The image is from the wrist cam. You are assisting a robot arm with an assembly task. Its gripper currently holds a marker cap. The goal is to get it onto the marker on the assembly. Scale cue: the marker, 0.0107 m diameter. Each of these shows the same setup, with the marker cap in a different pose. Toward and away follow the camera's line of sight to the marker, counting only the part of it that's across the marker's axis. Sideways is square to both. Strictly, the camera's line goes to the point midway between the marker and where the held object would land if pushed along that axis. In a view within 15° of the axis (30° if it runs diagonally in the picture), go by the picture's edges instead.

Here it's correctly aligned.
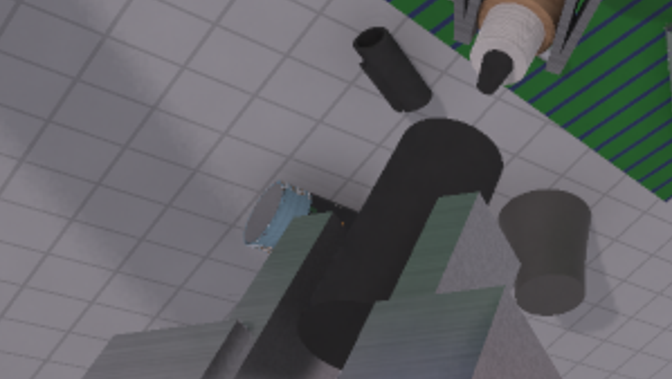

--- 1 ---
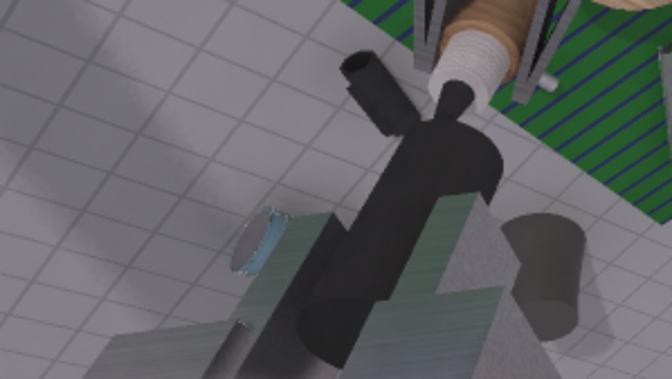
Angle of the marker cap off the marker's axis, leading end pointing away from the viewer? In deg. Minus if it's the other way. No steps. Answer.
0

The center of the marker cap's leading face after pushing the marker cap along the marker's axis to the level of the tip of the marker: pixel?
(469, 125)

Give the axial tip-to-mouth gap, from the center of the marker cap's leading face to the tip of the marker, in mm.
8.2 mm

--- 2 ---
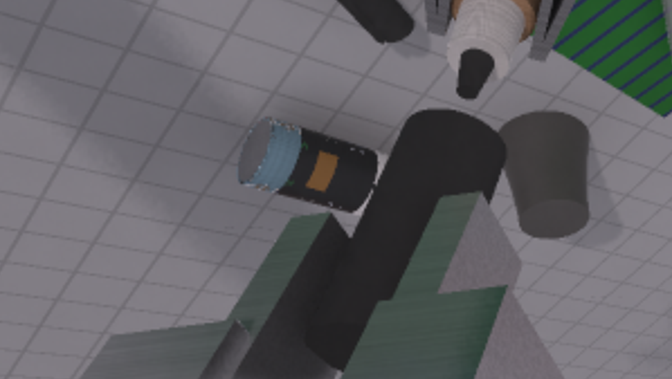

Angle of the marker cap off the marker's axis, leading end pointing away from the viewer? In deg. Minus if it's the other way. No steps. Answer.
-3

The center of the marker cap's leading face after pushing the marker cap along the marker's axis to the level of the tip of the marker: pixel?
(469, 100)

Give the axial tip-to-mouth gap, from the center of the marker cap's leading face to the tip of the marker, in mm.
9.1 mm

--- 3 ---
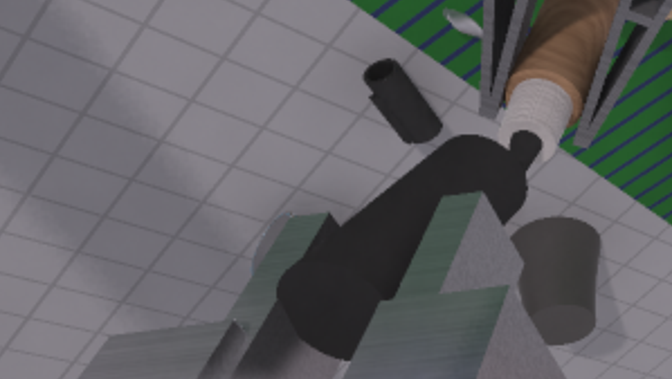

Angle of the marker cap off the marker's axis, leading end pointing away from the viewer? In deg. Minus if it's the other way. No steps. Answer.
+7

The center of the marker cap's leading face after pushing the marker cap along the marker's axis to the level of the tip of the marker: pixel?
(491, 154)

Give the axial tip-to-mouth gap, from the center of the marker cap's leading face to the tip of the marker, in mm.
5.6 mm

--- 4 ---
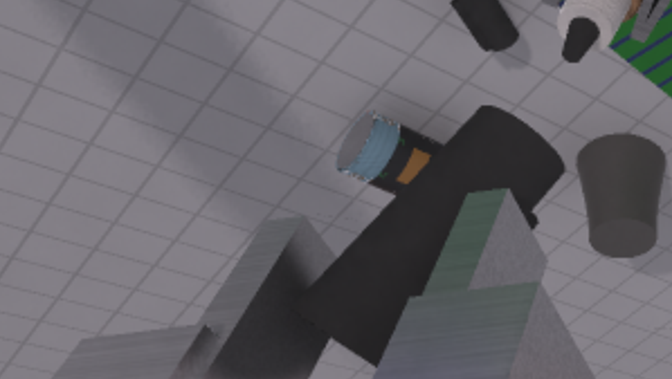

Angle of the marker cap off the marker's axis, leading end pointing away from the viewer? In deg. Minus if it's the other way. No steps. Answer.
-27

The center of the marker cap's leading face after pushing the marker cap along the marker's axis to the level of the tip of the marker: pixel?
(570, 47)

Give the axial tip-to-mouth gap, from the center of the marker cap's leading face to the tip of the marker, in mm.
23.4 mm

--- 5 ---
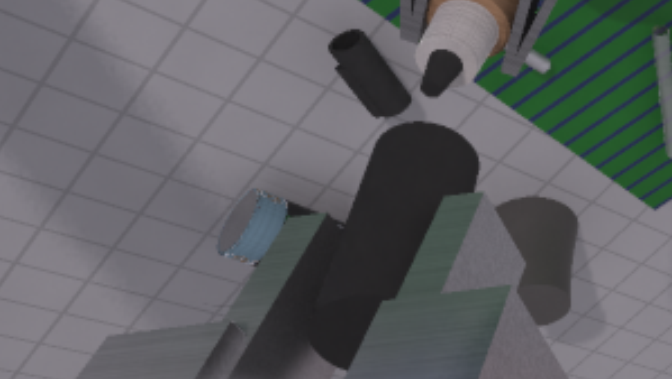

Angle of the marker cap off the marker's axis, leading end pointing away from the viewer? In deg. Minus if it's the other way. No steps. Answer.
+6

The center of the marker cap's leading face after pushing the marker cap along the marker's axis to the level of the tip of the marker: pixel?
(443, 129)

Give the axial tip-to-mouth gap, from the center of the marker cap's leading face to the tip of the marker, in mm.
7.9 mm
